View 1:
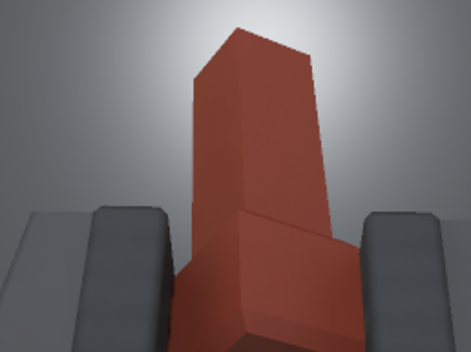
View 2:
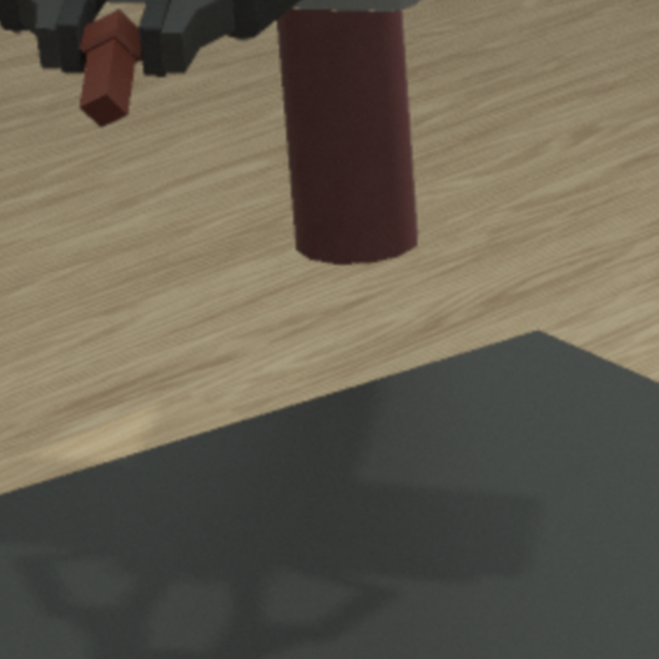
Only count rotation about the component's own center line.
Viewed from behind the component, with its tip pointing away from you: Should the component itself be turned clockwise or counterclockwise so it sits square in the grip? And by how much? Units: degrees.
Counterclockwise, 31°
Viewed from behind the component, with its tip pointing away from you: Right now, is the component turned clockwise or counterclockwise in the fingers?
Clockwise
